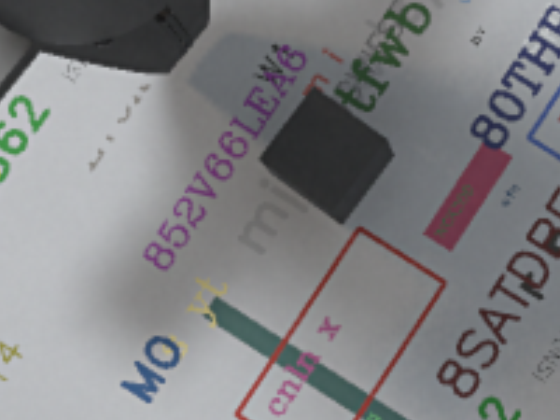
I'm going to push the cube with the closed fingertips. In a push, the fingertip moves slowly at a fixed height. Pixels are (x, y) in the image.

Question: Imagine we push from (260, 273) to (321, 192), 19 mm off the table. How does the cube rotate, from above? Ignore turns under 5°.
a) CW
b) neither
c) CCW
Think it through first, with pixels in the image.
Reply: In the image, it goes mostly up.
The center of mass is at (328, 157). Projected to the push's height, it's at (325, 152).
The push's line passes right of the center of mass.
Pushing up, right of the center of mass, turns it counterclockwise.
Answer: c
